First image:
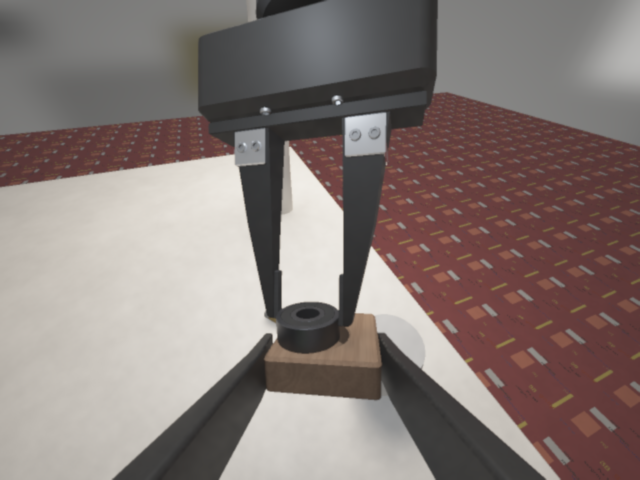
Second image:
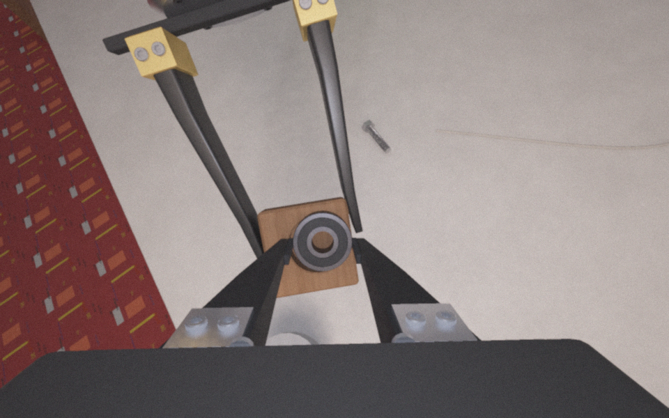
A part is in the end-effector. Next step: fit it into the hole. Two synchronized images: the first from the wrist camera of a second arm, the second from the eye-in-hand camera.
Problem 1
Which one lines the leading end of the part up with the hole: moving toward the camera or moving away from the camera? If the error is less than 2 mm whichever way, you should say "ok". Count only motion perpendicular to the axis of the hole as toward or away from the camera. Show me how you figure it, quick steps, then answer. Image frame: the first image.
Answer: The first image: leading end at (308, 335), hole at (317, 332)
The second image: leading end at (322, 238), hole at (316, 245)
Let g be the gap along the axis, d the offset away from the first image's camera, and s the offset to the right in the first image
s ≈ -4.5 mm
In the first image it looks -0.9 mm out along the axis: 0.89 g + 0.46 d + 0.01 s = -0.9
In the second image it looks -4.1 mm out along the axis: 0.23 g + 0.89 d + 0.38 s = -4.1
Solving: g = 0.5 mm, d = -2.8 mm
So: Away
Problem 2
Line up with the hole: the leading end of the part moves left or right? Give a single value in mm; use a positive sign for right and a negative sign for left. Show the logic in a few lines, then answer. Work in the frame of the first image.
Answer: Leading end at (308, 335), hole at (317, 332)
Gap along the axis ≈ 0.5 mm
Pushed straight in, it lands at (308, 336)
Its miss has a component of 8.9 px left
Scale that way ≈ 1.99 px/mm
Offset = 8.9 / 1.99 = 4.5 mm
So: +4.5
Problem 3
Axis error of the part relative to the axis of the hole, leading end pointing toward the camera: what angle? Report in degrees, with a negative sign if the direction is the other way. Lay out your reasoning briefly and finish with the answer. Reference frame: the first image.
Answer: If it were straight, the part would be seen about 62° from end-on
It's seen about 61° from end-on
Its back end leans 62 - 61 = 1° toward the camera, so its leading end points away from the camera
So: -1
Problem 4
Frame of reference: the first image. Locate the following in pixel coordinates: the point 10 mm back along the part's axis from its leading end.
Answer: (307, 316)
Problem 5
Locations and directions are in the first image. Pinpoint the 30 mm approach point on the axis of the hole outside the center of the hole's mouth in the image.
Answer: (315, 275)
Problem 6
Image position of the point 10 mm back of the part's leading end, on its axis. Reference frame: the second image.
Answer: (322, 241)
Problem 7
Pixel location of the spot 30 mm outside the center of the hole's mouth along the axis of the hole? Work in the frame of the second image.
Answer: (316, 260)
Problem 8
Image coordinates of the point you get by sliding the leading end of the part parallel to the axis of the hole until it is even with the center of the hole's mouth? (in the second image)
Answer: (322, 237)
